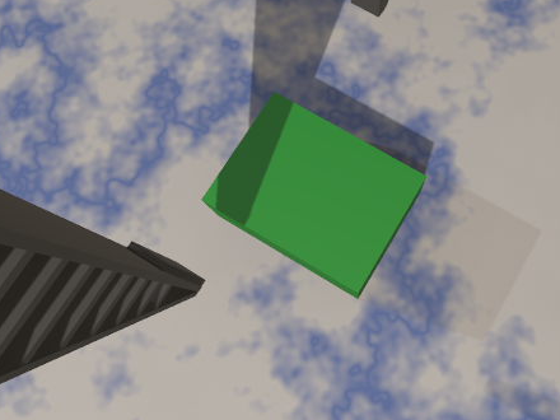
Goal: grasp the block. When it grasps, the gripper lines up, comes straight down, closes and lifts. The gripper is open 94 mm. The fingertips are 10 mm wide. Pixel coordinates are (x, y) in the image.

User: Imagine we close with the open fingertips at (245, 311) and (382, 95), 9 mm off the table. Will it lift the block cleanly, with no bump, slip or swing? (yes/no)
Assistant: yes
